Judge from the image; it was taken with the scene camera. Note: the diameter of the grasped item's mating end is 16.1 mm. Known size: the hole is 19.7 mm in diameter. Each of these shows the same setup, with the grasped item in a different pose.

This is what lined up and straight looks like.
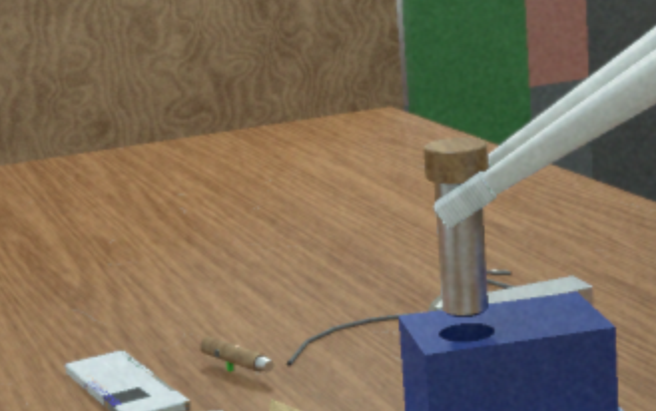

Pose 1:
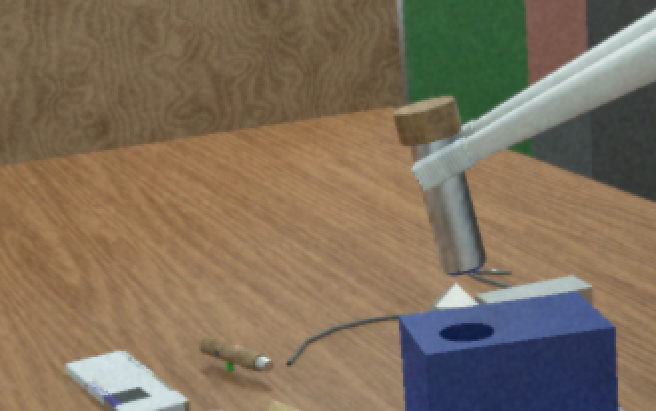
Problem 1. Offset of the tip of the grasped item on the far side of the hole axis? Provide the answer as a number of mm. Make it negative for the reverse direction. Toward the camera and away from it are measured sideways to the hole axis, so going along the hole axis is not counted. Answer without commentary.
3.6
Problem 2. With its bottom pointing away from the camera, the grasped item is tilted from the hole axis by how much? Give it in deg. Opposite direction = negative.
-2.2

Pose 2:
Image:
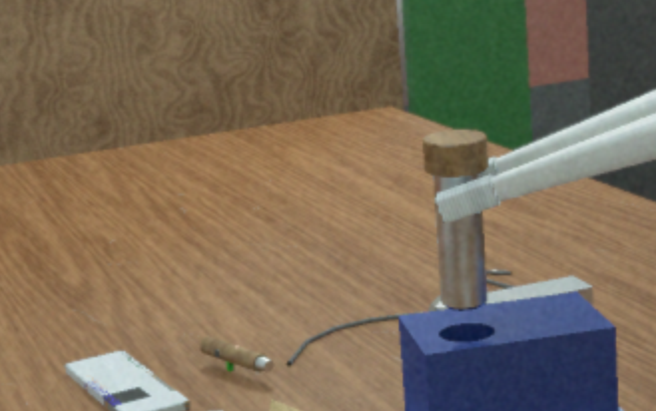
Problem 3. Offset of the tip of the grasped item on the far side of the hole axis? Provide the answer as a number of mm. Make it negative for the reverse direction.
-1.9
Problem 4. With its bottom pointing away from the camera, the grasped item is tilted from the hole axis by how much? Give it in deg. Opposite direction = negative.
1.1

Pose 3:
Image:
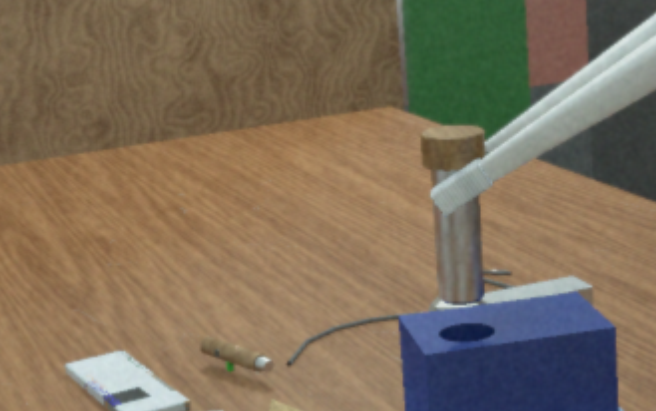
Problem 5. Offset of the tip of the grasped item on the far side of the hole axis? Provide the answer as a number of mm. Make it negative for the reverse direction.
0.5
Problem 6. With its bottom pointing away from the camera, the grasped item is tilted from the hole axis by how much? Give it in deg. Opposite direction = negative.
-0.3

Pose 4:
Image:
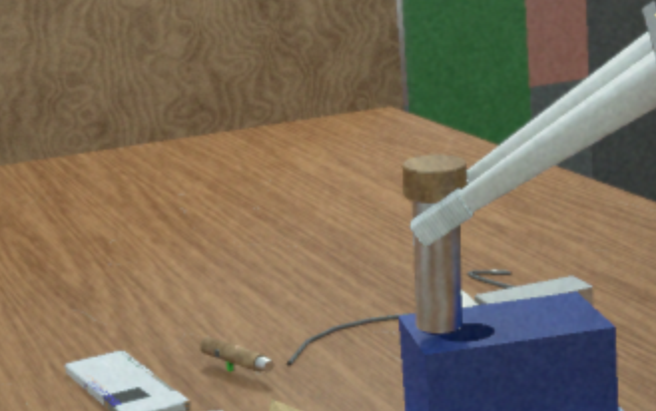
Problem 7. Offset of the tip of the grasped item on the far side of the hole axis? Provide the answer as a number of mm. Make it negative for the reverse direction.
-2.7
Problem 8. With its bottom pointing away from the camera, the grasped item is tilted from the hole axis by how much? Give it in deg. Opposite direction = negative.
2.1

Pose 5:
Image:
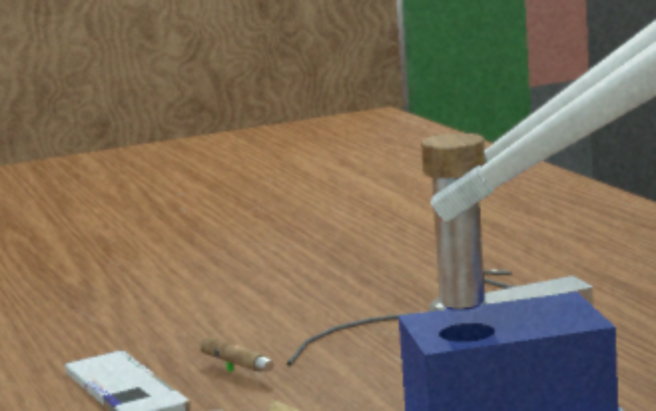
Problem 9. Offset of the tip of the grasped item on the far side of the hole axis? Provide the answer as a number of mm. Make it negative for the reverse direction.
7.8
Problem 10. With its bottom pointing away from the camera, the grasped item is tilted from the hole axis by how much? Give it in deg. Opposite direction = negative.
0.0

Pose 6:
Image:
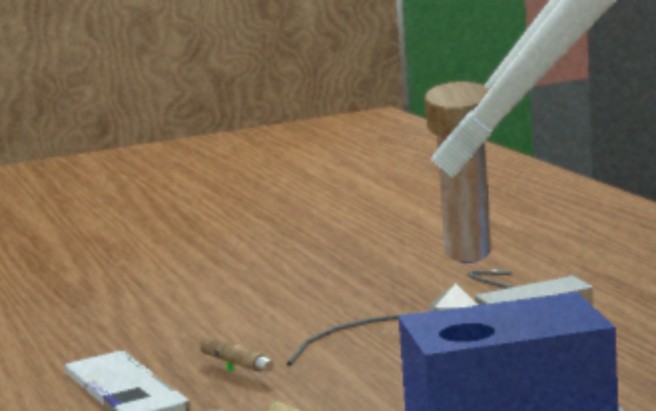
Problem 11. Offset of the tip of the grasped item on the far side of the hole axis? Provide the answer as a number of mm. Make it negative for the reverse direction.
-1.5
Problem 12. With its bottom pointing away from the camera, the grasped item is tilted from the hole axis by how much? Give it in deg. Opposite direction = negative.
11.9

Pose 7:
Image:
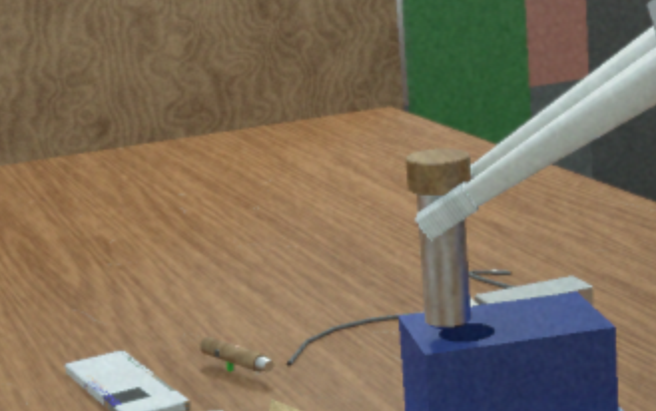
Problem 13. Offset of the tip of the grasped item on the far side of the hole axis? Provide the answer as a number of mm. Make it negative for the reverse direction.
-2.6
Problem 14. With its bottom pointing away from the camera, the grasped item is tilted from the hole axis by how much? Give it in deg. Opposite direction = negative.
0.0
